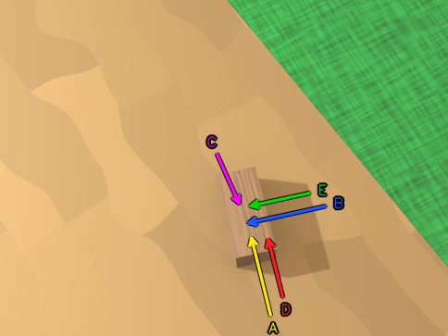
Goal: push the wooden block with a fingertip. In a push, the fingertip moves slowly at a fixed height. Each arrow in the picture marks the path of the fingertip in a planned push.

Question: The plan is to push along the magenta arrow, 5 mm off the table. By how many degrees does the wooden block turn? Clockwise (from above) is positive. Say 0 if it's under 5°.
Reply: 0
